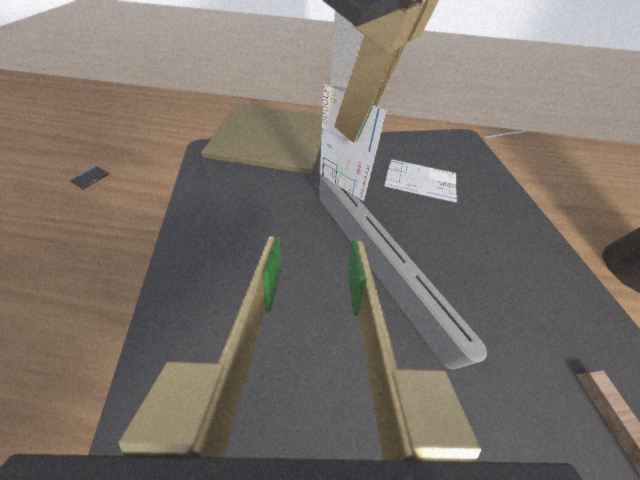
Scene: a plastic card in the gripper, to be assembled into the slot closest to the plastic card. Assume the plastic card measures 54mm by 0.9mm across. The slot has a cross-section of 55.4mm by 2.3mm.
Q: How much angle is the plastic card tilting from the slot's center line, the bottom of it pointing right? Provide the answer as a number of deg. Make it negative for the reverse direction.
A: -1
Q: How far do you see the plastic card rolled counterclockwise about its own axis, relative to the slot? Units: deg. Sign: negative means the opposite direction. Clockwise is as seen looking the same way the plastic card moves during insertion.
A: 21
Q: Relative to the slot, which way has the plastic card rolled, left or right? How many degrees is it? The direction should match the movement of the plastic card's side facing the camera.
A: 21° right
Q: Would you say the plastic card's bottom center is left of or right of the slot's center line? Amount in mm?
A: 0.9 mm left
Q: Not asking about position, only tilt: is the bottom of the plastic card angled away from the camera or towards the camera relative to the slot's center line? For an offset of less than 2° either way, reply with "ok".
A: ok
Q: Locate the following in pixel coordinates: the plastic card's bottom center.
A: [341, 187]
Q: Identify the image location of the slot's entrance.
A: [342, 187]
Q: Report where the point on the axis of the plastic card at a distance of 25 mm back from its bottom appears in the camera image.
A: [343, 166]
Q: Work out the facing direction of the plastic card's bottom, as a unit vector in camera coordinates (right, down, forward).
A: [-0.05, 0.58, 0.81]
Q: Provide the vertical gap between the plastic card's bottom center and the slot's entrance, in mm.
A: 1.5
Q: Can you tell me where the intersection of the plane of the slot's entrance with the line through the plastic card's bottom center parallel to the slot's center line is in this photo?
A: [340, 188]
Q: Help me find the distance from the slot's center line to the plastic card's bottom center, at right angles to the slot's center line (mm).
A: 1.6
